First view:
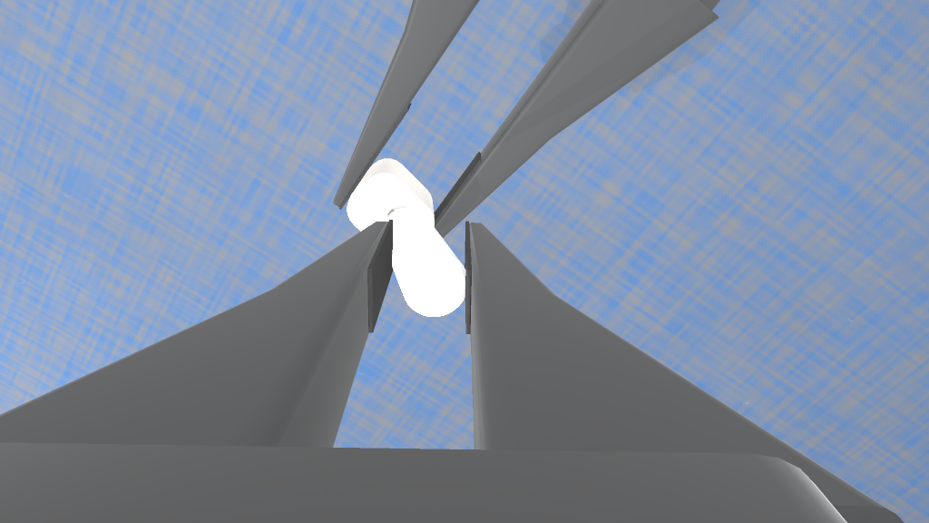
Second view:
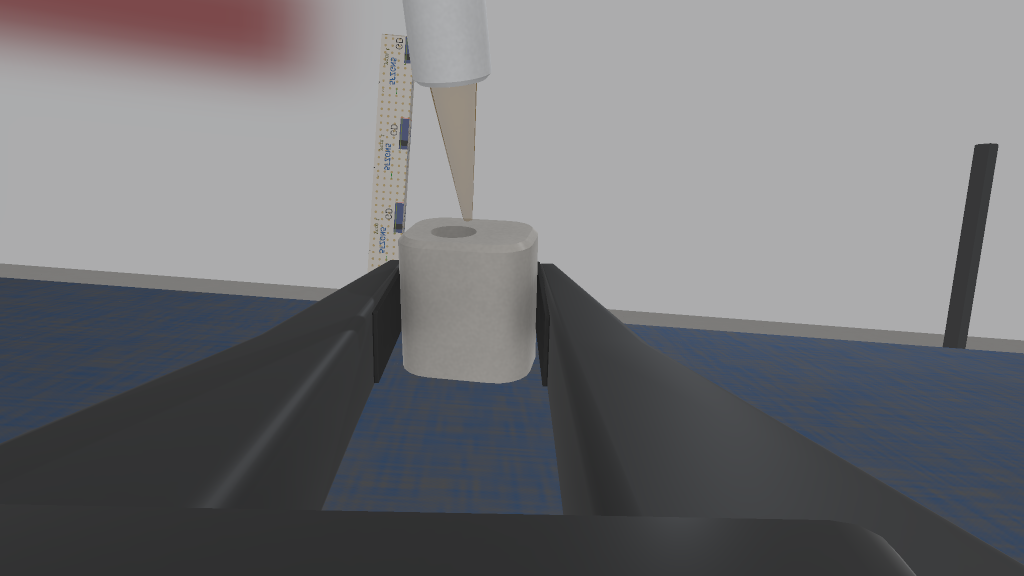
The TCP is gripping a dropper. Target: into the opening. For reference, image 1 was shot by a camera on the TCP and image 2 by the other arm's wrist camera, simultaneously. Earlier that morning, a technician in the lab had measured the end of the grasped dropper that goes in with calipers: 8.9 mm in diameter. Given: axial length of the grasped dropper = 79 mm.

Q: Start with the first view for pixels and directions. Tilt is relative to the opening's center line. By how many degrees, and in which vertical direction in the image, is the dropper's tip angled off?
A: 3° down

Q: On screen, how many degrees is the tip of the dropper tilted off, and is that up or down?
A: 3°, down

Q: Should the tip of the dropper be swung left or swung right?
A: It should be swung right.

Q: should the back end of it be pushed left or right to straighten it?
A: left

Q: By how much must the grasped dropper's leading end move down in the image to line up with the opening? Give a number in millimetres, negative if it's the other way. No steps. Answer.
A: 2.9

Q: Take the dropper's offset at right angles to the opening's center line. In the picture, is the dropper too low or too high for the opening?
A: It's too high in the picture.

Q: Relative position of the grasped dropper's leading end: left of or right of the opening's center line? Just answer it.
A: left

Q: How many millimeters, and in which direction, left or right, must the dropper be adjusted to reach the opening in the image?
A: 1.6 mm, right
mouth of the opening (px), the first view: (400, 219)
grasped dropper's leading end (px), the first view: (395, 213)
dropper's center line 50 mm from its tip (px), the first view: (417, 252)
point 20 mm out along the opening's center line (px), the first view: (399, 237)
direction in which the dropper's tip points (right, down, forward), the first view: [-0.20, -0.26, 0.94]
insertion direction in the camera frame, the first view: [-0.06, -0.32, 0.95]
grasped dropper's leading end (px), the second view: (467, 219)
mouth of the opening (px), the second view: (453, 231)
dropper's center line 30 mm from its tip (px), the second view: (451, 63)
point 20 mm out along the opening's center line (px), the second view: (452, 130)
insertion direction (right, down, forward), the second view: [-0.01, 0.94, 0.33]
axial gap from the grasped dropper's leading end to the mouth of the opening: 2.9 mm
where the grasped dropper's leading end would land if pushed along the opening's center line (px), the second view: (468, 233)
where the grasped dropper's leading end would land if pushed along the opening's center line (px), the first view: (395, 211)
